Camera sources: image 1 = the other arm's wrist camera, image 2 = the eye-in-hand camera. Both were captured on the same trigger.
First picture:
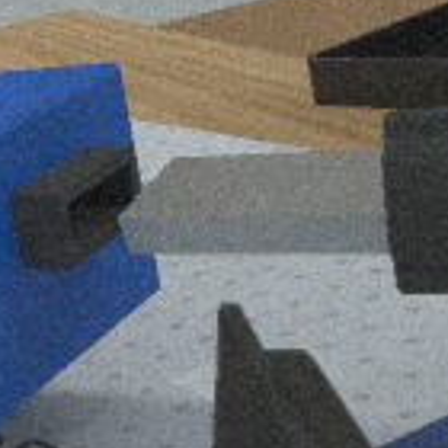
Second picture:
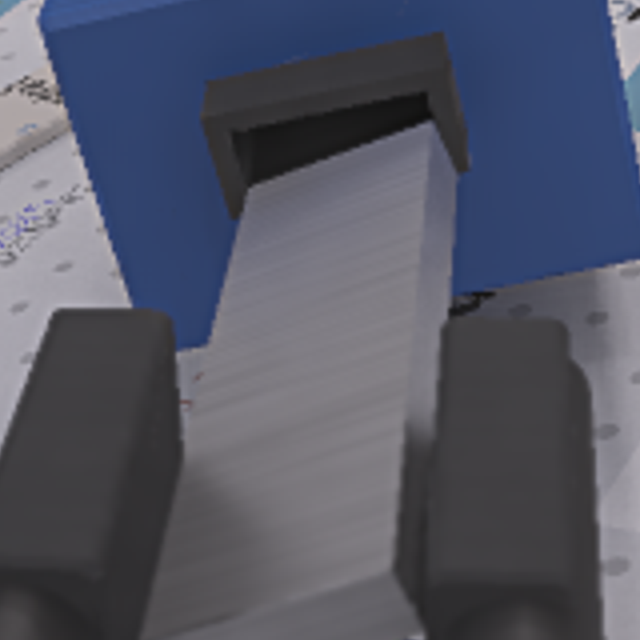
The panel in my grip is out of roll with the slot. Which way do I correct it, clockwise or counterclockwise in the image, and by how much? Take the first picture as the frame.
Clockwise, by 10°.

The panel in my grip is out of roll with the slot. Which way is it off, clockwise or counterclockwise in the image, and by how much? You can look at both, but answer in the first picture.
Counterclockwise, by 10°.

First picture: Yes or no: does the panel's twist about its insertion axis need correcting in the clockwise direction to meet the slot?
Yes

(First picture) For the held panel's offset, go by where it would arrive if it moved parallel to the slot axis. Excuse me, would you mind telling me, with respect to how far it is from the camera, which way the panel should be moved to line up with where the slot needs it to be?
Nearer the camera

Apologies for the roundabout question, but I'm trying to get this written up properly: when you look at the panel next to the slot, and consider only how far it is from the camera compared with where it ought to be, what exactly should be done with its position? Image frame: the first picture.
Move it closer to the camera

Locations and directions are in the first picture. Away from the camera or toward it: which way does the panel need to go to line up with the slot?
toward

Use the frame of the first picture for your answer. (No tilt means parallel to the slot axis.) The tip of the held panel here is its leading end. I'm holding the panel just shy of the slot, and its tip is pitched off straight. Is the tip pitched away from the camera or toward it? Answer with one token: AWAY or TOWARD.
AWAY

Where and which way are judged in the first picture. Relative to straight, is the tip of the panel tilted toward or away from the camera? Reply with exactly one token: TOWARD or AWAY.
AWAY

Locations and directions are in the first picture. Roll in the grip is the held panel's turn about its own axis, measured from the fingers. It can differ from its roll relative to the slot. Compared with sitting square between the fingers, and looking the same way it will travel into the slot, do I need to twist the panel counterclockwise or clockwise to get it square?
clockwise

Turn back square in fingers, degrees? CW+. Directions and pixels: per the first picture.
+23°
